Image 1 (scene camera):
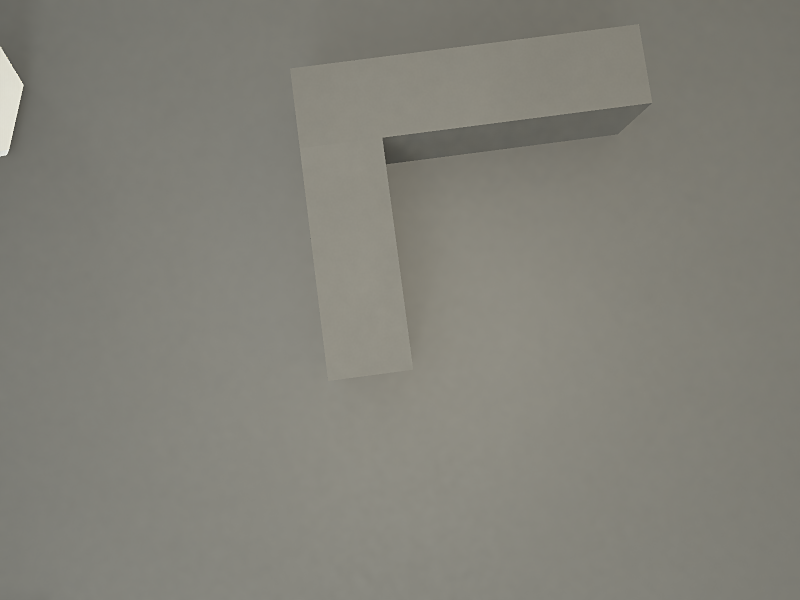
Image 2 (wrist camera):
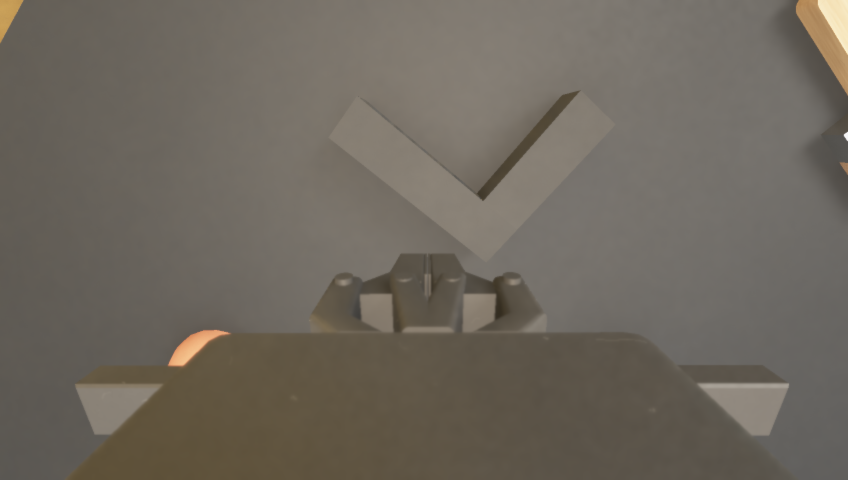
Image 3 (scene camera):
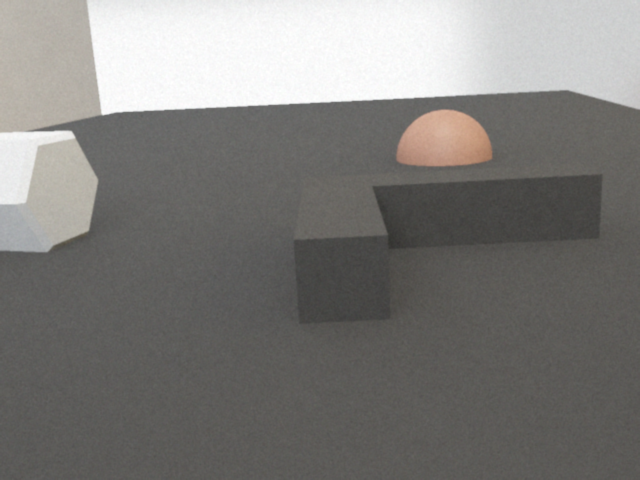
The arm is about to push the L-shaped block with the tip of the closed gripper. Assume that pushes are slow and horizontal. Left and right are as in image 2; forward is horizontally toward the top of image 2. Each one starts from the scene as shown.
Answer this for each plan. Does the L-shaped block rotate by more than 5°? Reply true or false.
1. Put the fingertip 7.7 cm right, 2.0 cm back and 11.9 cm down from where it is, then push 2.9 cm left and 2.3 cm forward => false
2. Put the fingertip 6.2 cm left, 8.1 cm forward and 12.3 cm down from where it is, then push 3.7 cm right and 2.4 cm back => false
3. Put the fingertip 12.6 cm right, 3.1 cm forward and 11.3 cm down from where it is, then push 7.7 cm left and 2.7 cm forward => true
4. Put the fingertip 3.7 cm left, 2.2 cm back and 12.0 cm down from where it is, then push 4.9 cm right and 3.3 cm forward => false
